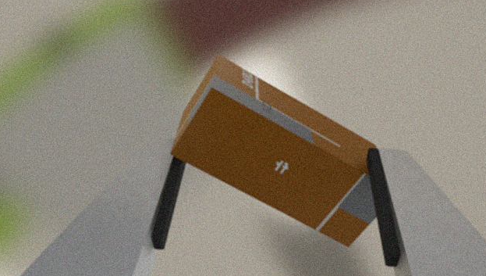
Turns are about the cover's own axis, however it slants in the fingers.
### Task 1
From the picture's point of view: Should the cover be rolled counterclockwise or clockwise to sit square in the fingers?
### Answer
Counterclockwise
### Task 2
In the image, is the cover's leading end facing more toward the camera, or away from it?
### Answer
Away
